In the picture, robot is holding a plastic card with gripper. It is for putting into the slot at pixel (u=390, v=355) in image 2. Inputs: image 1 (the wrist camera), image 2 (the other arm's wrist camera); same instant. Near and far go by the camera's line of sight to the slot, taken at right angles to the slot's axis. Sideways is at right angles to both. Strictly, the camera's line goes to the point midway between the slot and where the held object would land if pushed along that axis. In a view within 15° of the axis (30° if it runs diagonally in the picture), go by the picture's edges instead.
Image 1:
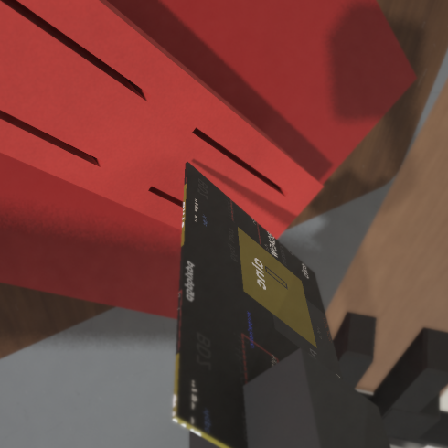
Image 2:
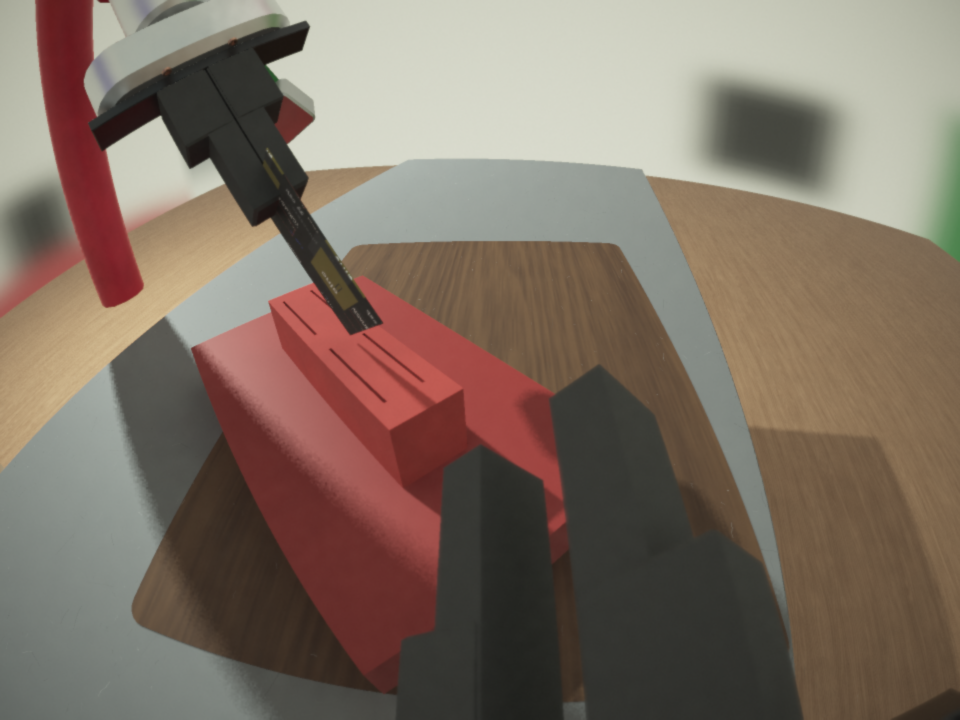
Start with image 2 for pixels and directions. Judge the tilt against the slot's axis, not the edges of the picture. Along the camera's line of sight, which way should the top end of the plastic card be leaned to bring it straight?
Toward the camera

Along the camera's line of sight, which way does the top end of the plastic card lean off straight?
Away from the camera

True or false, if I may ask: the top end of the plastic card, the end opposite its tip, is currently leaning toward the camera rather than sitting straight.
False

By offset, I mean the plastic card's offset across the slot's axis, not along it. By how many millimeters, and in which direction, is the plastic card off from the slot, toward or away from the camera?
1.5 mm toward the camera

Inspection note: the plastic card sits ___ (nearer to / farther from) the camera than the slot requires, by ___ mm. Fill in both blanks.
Nearer to, 1.5 mm

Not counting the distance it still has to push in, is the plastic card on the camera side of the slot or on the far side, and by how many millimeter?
On the camera side, 1.5 mm.

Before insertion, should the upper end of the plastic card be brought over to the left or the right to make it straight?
right

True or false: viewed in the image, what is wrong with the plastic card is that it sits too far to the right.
False

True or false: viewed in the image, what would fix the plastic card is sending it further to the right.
True
